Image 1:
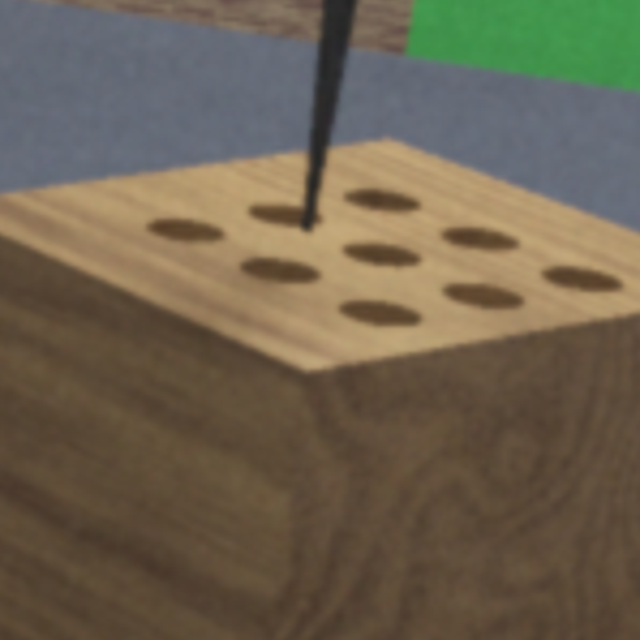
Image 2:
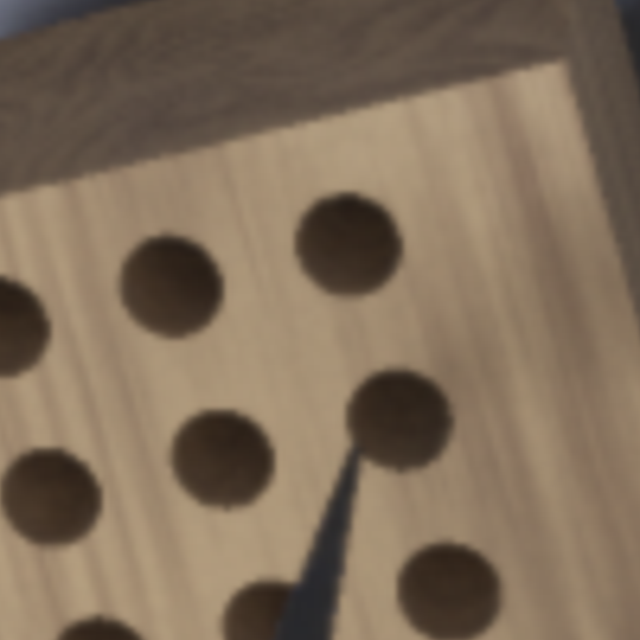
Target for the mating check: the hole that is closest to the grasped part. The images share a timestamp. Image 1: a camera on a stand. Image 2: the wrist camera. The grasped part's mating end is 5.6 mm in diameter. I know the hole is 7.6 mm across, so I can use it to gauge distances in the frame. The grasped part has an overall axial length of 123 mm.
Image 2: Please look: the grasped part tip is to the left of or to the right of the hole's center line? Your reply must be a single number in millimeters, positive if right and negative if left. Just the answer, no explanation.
-2.4
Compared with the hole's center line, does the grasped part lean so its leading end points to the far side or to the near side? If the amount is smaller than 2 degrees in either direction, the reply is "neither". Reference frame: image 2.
neither
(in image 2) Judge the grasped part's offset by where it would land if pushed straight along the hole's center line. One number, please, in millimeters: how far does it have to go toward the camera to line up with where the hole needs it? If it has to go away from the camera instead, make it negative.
+1.5 mm
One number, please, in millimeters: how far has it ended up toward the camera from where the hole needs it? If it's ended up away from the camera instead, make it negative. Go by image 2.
-1.5 mm
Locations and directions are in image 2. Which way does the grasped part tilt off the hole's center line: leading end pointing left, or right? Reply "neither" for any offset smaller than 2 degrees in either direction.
neither
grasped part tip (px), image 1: (306, 231)
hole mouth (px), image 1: (280, 270)
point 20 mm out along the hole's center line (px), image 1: (309, 65)
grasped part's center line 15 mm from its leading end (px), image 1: (329, 77)
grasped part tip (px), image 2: (355, 452)
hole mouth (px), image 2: (399, 420)
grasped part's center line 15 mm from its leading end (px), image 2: (326, 558)
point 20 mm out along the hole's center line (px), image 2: (366, 558)
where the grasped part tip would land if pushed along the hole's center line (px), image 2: (361, 430)
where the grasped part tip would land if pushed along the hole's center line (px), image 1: (301, 266)
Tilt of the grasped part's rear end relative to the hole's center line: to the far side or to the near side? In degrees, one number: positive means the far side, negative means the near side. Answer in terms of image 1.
0
